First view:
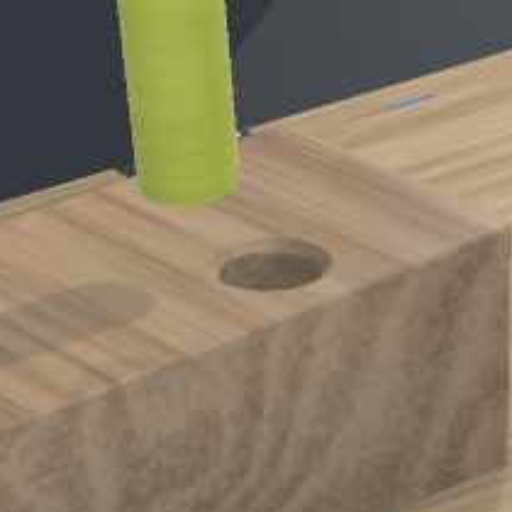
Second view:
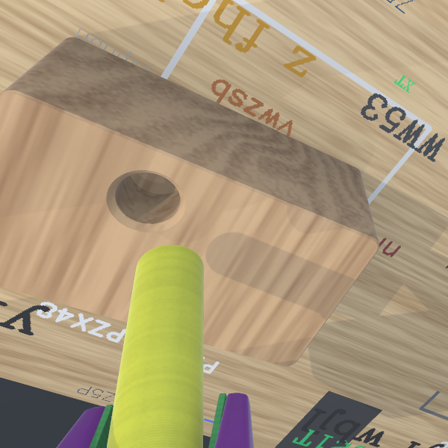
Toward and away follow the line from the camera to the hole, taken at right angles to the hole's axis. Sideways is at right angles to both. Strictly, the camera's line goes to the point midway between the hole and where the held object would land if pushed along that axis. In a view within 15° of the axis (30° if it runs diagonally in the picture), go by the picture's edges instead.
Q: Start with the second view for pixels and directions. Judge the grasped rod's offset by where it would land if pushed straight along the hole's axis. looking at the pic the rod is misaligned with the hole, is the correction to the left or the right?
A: to the left
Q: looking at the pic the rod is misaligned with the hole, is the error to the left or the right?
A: to the right
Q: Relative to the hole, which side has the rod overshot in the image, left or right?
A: Right
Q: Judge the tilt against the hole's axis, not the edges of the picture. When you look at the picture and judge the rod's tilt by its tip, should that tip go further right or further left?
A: The tip should go further right.
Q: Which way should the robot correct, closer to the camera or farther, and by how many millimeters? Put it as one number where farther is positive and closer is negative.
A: -6 mm
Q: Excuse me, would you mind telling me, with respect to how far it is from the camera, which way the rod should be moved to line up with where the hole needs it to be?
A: Nearer the camera
